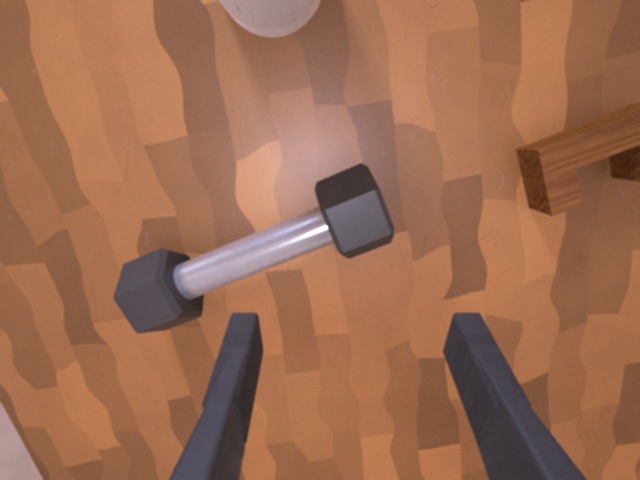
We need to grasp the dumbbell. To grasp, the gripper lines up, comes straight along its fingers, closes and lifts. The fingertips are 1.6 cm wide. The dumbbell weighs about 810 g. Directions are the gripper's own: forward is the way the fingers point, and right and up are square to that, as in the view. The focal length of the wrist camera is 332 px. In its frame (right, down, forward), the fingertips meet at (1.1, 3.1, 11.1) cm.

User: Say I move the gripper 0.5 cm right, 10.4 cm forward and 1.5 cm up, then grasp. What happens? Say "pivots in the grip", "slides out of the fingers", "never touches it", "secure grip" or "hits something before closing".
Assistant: slides out of the fingers

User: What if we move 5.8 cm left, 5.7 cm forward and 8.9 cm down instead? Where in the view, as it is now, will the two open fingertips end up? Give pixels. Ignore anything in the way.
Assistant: (197, 362) and (296, 362)

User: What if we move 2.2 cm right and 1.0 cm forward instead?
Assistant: (327, 310) and (500, 310)

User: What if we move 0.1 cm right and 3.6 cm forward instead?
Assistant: (277, 268) and (423, 268)

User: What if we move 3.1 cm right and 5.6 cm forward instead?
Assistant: (344, 243) and (475, 242)
